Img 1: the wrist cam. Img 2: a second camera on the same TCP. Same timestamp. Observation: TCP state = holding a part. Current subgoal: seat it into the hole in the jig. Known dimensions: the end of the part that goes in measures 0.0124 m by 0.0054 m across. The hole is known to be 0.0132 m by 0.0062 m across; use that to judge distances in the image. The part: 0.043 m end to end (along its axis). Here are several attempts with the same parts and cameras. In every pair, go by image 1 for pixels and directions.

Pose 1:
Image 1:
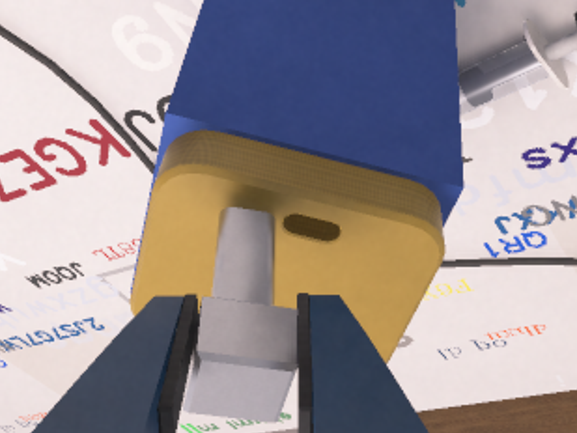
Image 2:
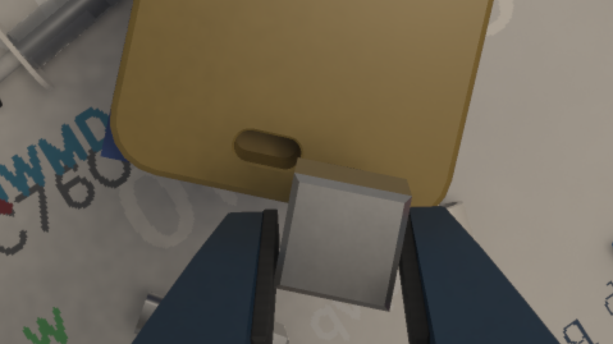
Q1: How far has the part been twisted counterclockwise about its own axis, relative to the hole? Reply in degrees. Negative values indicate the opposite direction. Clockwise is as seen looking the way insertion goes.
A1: 2

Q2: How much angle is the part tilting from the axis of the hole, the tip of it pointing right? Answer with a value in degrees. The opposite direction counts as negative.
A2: -5

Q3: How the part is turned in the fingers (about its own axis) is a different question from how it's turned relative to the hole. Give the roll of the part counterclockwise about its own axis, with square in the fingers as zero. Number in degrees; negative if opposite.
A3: -13

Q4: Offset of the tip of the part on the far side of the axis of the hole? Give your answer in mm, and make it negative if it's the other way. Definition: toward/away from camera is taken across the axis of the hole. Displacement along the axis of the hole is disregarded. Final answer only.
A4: -4.1

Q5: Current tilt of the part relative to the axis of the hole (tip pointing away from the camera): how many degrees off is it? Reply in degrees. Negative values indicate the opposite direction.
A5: 0
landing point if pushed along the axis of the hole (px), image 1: [249, 207]
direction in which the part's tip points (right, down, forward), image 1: [0.00, -0.58, 0.81]

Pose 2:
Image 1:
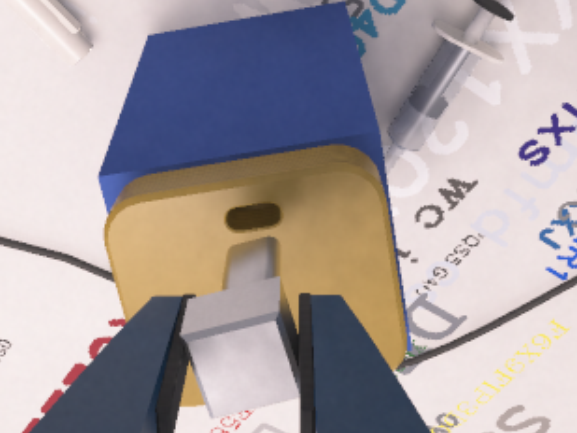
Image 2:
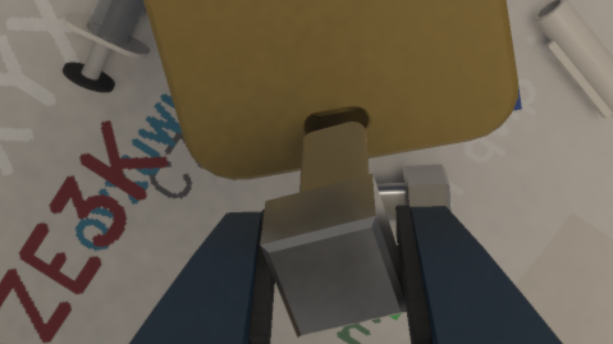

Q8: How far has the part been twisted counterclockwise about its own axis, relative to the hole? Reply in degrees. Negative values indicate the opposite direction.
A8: 6

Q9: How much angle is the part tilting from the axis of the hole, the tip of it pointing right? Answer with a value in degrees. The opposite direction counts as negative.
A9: 0

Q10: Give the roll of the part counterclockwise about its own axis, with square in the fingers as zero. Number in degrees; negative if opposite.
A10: 15

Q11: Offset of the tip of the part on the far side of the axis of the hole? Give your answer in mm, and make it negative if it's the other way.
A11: 2.7

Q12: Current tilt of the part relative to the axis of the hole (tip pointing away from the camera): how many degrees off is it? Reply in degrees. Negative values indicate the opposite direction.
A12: 1
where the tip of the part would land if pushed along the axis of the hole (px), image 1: [255, 228]
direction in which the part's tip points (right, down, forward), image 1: [0.00, -0.29, 0.96]

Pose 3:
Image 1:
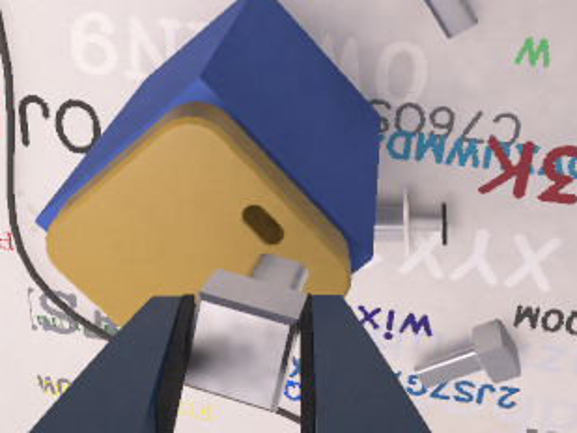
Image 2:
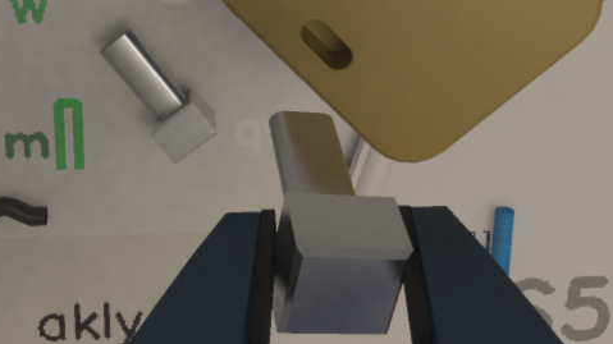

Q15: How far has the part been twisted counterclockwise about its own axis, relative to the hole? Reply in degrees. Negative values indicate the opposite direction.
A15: 37

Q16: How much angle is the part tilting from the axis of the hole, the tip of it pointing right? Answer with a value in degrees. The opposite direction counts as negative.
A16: 10

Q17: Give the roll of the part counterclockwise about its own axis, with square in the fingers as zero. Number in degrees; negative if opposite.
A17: -13

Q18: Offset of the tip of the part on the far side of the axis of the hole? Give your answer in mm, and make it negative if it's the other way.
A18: -4.3

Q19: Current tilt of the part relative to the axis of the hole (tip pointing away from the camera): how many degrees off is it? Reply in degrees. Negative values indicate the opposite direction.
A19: 10
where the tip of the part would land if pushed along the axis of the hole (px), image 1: [282, 212]
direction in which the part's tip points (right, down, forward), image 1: [0.17, -0.13, 0.98]

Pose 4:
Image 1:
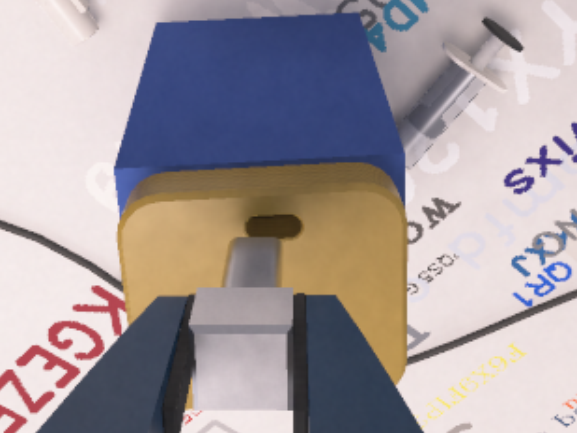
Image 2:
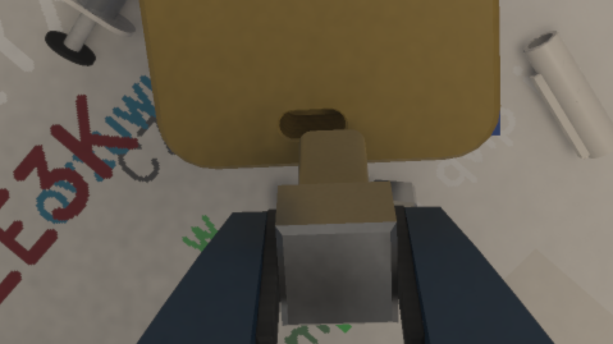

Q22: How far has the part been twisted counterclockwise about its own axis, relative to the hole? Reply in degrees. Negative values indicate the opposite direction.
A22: -2

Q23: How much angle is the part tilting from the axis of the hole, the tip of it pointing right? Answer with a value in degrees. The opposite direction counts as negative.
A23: 3

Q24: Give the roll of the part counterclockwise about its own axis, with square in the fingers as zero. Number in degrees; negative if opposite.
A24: 0

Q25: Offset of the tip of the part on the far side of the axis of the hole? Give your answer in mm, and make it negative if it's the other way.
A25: 0.4

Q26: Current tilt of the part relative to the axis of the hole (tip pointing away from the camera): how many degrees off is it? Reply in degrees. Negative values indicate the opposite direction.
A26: 0
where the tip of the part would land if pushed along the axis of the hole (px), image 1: [256, 230]
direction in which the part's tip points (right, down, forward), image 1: [0.02, -0.32, 0.95]

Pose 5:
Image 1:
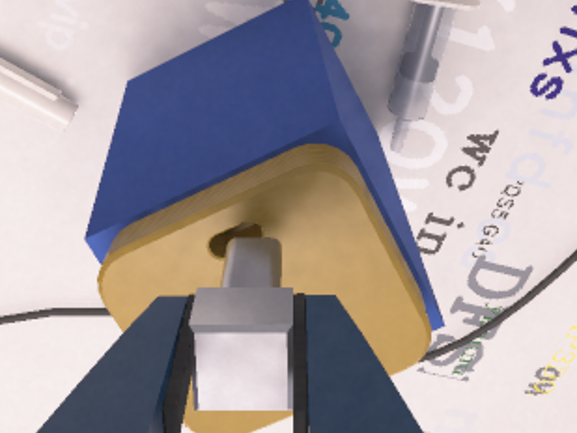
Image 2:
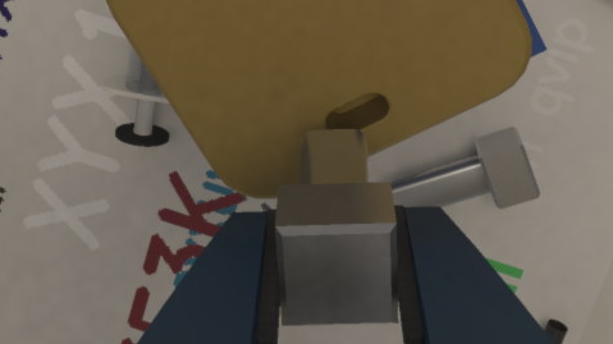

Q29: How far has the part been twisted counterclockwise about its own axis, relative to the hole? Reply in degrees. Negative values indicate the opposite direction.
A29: -26

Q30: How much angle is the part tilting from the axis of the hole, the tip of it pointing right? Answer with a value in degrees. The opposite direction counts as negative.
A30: 0

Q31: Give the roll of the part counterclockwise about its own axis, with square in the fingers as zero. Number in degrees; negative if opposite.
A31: 0

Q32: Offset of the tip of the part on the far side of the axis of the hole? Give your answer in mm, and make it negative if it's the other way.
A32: -2.4

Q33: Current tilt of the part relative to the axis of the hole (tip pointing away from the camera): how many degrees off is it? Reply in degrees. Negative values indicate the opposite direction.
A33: 0
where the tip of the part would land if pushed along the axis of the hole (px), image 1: [255, 233]
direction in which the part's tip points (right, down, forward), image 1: [0.01, -0.31, 0.95]

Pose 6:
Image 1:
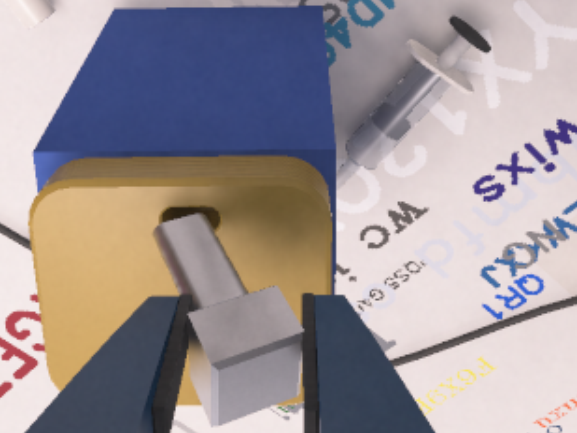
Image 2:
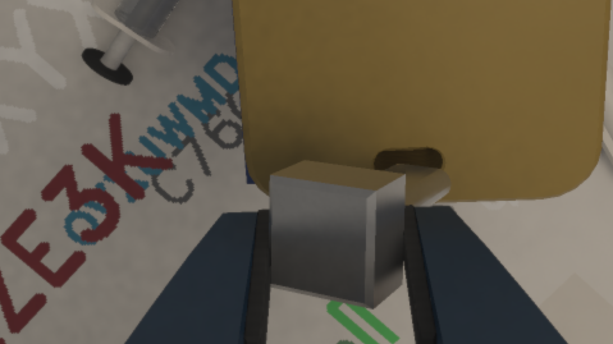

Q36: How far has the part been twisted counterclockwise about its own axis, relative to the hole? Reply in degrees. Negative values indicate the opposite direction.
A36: 0

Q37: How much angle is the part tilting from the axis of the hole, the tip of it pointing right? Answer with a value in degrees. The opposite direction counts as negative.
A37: -29

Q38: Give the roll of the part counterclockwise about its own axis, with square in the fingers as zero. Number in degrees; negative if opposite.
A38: -4

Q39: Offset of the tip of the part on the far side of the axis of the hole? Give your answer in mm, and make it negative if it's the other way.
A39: -0.3

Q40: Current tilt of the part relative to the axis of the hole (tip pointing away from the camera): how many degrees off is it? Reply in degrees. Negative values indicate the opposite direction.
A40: -8
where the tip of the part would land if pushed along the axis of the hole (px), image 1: [183, 217]
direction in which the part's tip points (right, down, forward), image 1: [-0.42, -0.52, 0.74]
